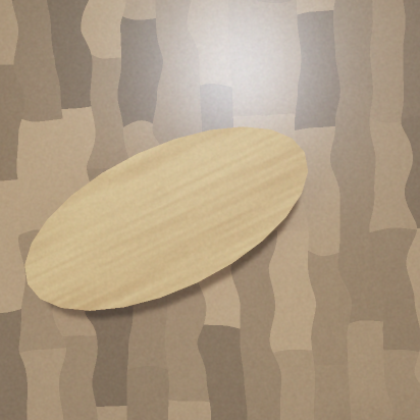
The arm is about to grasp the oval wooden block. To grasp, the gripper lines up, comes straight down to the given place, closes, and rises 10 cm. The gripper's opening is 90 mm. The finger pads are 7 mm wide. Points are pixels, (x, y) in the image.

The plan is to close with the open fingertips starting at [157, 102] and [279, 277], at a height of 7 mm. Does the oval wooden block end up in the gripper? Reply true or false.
true
